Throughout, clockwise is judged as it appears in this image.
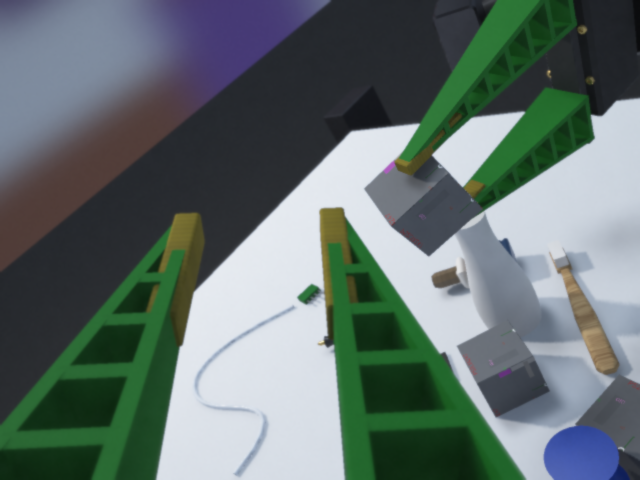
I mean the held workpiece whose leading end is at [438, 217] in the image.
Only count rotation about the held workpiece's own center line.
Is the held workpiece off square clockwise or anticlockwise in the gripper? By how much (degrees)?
anticlockwise, 16.7 deg

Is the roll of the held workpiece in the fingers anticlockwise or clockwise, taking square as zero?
anticlockwise

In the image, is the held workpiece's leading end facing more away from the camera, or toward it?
toward
